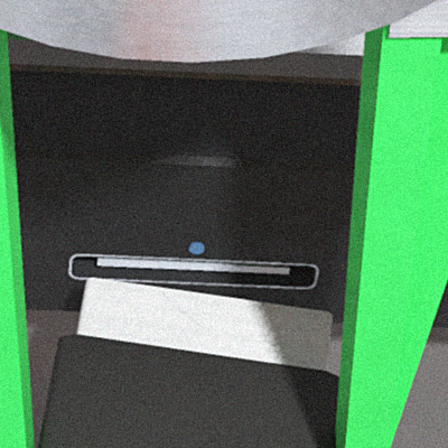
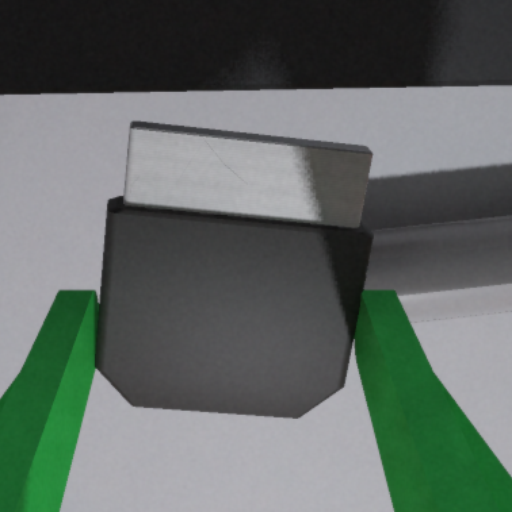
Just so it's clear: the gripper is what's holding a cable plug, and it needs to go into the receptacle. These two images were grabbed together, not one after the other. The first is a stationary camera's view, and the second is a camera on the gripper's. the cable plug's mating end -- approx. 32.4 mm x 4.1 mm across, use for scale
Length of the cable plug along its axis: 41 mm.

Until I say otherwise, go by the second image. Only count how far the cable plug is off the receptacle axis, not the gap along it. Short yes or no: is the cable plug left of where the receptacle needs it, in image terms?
No
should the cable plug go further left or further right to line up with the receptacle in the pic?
further left
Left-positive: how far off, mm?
-1.8 mm
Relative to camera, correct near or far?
Far
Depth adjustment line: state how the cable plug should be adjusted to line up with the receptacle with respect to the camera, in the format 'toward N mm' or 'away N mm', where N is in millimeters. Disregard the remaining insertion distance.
away 4.6 mm
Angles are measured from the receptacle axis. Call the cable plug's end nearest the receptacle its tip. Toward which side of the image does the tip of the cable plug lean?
Right
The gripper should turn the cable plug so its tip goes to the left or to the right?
So the tip goes to the left.
